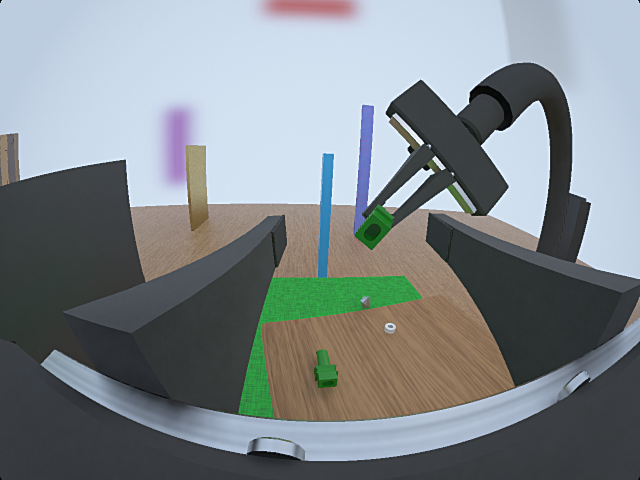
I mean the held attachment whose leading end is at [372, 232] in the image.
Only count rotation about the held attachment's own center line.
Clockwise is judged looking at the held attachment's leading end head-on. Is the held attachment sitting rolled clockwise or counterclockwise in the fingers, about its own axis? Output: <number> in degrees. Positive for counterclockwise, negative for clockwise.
9

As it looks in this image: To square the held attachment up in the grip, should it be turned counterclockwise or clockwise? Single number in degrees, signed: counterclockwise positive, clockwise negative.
-9

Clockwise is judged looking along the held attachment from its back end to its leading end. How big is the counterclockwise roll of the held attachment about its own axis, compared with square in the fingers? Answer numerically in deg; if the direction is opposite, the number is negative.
-9

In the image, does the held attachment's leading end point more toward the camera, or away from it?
Toward
